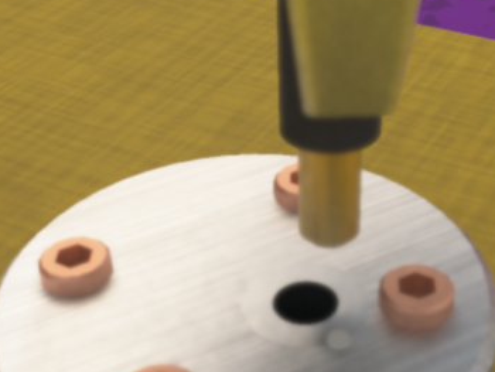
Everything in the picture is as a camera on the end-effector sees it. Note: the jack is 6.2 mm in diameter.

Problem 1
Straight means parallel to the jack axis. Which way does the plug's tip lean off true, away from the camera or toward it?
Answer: Toward
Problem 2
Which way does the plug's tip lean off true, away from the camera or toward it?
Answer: Toward
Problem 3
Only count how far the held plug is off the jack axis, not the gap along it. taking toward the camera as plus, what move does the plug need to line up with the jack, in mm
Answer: +2 mm
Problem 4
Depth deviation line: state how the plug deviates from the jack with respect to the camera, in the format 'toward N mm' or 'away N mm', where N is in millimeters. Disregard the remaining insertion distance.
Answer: away 2 mm
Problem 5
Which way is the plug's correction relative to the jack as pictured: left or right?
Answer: Left
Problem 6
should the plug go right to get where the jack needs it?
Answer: no
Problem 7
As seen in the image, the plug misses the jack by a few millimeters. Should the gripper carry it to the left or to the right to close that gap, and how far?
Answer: To the left, 2 mm
